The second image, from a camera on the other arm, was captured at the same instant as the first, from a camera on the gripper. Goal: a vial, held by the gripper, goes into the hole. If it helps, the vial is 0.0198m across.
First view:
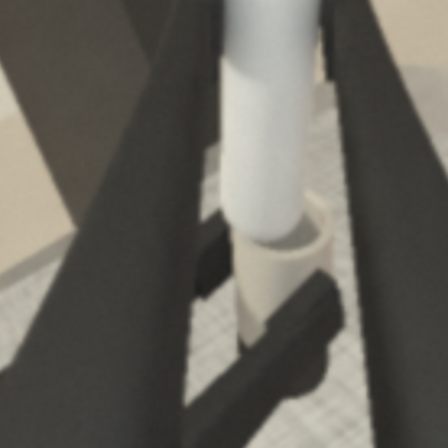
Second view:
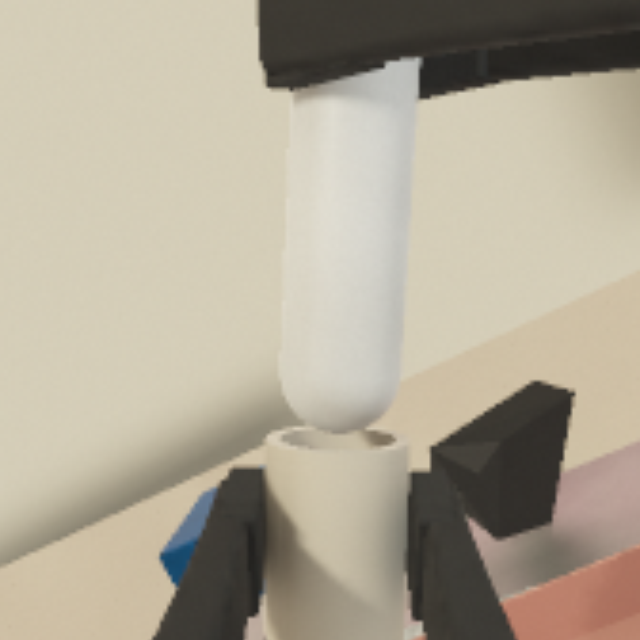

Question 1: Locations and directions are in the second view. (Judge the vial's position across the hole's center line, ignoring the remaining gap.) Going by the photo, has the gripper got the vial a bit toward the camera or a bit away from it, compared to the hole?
A bit toward the camera, 7 mm.

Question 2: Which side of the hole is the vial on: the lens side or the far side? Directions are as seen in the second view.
the lens side

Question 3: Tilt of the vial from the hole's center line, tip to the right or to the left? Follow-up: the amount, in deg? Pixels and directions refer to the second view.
2 degrees left

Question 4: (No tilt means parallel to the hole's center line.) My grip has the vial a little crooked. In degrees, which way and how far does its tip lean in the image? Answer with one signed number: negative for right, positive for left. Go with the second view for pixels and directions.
2°

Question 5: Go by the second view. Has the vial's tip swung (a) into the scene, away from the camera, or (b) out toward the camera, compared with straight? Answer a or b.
b
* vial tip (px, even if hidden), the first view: [261, 228]
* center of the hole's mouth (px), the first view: [282, 220]
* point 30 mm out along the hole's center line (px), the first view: [282, 124]
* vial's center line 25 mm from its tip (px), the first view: [265, 147]
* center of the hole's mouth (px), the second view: [337, 438]
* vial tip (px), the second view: [337, 431]
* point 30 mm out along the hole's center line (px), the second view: [340, 262]
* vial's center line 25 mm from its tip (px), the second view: [344, 279]
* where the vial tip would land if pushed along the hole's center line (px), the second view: [337, 447]
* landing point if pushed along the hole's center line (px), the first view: [261, 235]

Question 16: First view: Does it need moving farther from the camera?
Yes.
